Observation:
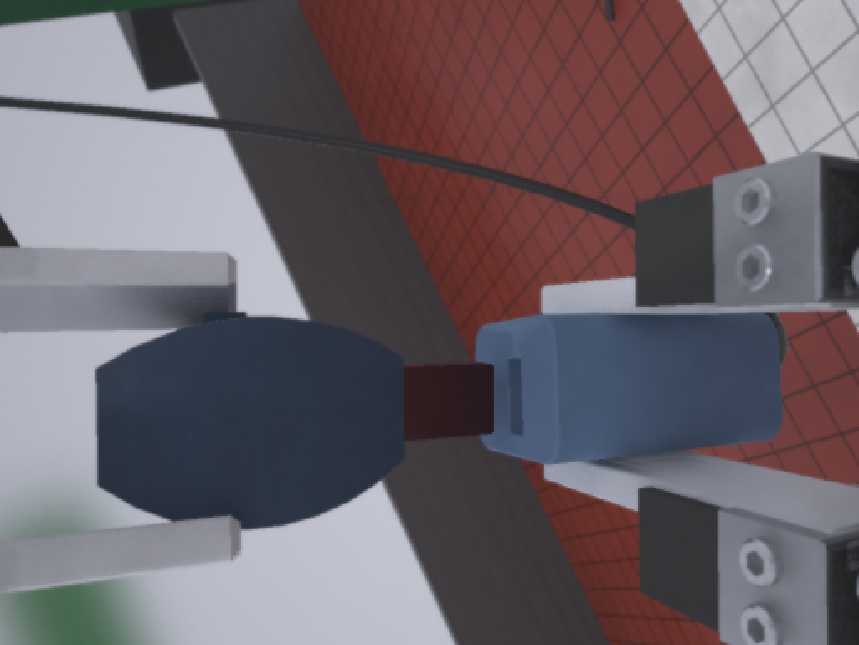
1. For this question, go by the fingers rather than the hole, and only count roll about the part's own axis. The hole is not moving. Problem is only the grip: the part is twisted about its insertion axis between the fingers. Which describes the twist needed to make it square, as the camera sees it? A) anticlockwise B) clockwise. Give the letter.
A
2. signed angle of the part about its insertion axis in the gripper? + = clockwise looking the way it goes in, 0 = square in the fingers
+19.1°
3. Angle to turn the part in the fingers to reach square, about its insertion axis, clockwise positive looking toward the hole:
-19.1°
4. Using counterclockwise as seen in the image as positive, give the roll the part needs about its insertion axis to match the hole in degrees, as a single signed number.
4.8
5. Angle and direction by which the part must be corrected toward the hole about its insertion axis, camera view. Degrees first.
4.8° counterclockwise
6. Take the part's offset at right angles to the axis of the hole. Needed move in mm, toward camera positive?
6 mm
